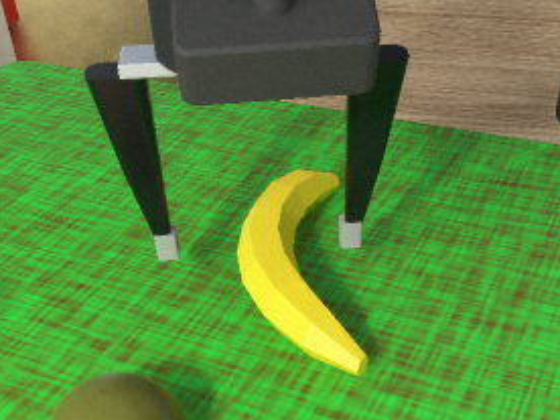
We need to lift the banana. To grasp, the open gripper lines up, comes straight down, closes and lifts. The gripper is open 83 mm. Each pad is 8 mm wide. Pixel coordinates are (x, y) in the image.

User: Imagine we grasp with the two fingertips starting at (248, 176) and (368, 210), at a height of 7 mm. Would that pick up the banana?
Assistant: Yes
